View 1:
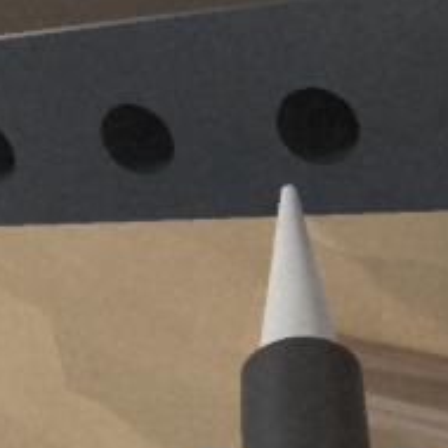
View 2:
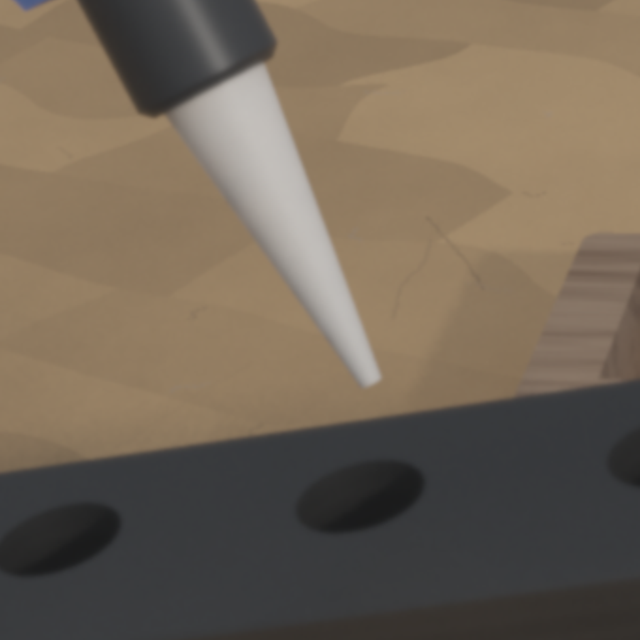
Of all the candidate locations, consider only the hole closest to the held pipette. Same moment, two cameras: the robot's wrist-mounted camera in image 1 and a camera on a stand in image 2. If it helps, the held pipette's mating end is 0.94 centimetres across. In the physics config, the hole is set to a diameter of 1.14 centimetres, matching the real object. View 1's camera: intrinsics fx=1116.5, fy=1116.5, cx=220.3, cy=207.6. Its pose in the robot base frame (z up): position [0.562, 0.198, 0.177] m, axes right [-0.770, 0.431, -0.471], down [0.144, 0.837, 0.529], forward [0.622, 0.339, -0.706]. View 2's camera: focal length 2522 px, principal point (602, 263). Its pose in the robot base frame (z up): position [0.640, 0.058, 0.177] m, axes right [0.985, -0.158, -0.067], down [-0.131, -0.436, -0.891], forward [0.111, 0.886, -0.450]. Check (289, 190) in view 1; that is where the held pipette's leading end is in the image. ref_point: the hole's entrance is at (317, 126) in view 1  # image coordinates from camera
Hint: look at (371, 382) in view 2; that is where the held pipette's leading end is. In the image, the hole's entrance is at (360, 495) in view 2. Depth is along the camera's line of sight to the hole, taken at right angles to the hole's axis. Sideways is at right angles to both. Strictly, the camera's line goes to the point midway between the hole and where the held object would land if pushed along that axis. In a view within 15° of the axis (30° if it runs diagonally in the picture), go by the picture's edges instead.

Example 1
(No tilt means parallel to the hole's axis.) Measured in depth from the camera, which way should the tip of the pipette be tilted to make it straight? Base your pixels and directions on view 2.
Away from the camera
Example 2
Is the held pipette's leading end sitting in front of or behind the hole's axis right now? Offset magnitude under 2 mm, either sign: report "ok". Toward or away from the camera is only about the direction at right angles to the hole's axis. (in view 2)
Behind
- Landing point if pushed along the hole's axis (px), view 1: (308, 158)
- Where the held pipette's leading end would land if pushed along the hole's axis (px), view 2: (393, 464)
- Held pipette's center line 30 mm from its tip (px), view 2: (204, 70)
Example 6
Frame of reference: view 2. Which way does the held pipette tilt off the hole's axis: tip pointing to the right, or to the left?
Right
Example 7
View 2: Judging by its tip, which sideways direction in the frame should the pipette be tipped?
Left
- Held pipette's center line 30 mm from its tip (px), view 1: (301, 381)
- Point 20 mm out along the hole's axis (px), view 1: (266, 208)
